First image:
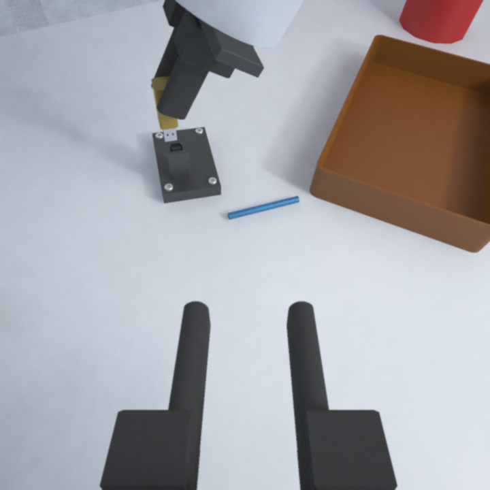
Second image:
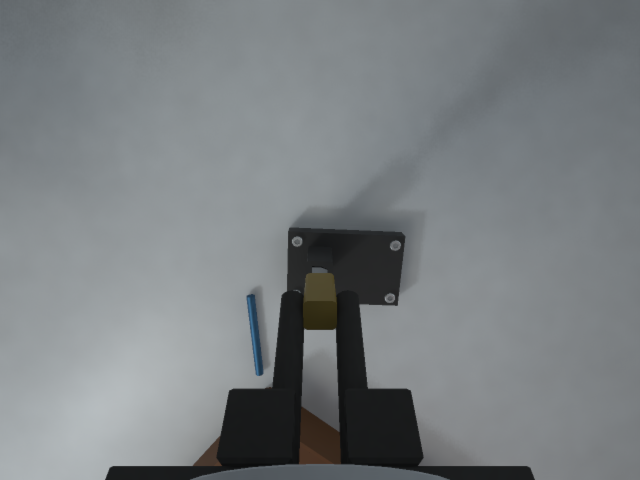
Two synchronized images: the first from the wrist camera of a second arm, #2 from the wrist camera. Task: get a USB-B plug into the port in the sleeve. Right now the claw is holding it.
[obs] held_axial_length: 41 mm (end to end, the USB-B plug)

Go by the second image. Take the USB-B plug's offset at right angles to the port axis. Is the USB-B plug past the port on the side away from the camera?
No
